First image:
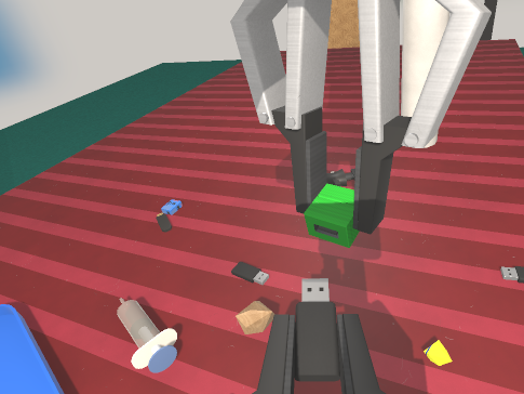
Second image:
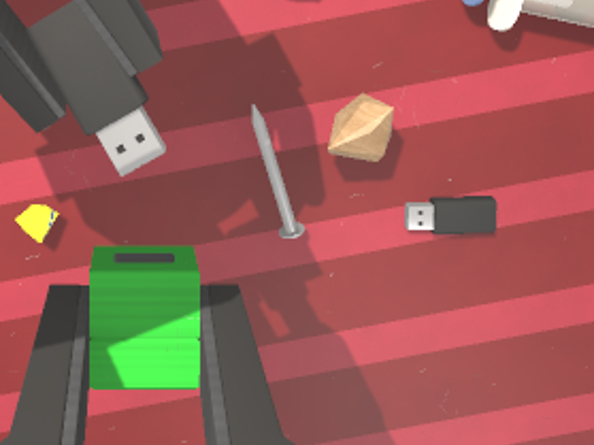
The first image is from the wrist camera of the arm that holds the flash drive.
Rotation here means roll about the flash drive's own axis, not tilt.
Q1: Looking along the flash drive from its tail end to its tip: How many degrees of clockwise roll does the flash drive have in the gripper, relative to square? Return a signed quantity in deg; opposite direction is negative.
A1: 0
